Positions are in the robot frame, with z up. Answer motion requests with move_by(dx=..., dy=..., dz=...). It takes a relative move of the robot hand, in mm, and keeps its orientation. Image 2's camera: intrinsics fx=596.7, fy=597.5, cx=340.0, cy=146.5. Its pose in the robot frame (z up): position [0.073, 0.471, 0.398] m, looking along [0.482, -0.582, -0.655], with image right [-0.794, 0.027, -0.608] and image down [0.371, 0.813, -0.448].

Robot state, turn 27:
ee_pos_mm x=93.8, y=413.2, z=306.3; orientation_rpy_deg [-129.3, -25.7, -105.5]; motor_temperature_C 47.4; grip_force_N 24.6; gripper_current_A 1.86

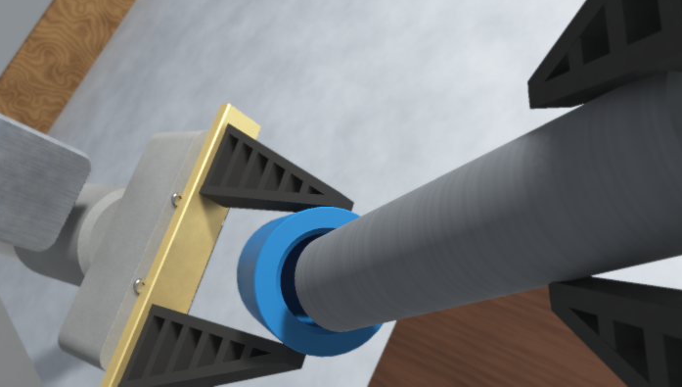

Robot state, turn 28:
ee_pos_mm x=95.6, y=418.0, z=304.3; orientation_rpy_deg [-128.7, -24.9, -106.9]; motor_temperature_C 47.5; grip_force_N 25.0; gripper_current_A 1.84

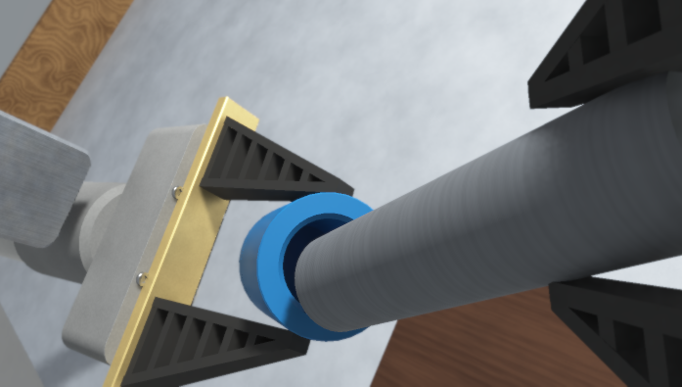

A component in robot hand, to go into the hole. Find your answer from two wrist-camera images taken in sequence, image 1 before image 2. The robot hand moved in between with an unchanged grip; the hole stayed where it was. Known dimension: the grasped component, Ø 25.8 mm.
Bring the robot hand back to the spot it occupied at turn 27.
move_by(dx=-1.8, dy=-4.8, dz=2.0)
